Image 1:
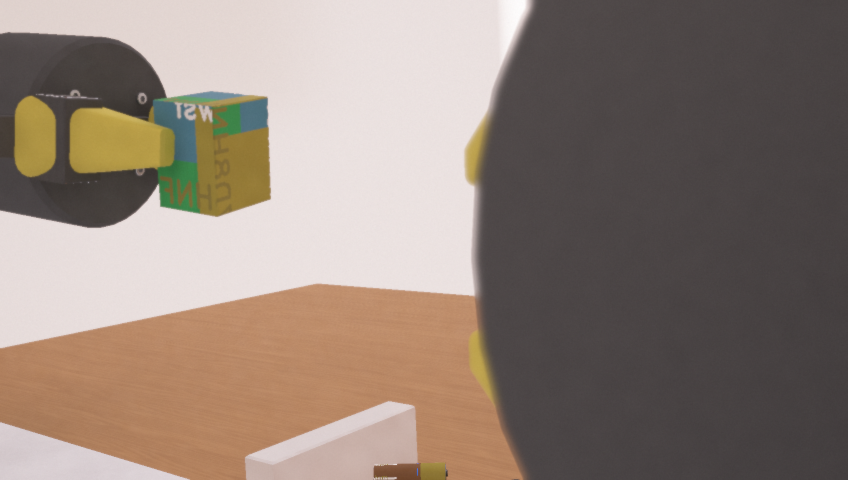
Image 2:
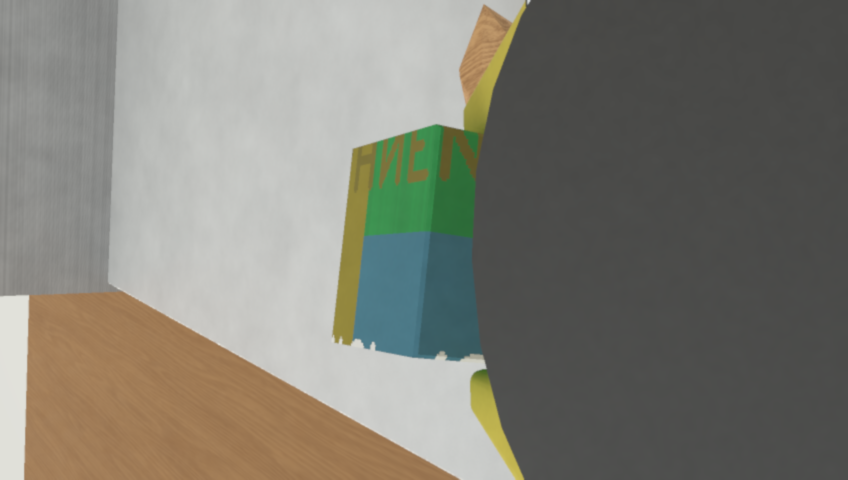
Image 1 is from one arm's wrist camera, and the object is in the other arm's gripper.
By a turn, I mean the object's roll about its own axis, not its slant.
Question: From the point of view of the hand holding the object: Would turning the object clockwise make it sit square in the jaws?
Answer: No
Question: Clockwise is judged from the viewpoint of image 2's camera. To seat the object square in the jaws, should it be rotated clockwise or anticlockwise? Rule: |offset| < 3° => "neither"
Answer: Anticlockwise
